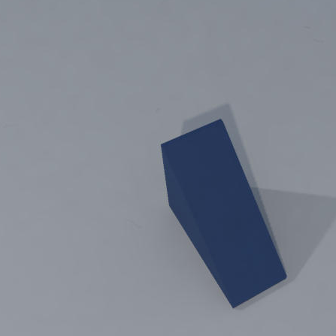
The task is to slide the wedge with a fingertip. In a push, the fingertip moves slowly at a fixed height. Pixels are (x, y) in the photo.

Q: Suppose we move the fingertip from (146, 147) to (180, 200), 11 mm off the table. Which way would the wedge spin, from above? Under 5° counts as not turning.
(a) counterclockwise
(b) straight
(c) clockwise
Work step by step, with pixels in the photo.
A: In the photo, it goes mostly down.
The center of mass is at (215, 208). Projected to the push's height, it's at (215, 214).
The push's line passes left of the center of mass.
Pushing down, left of the center of mass, turns it counterclockwise.
Answer: a
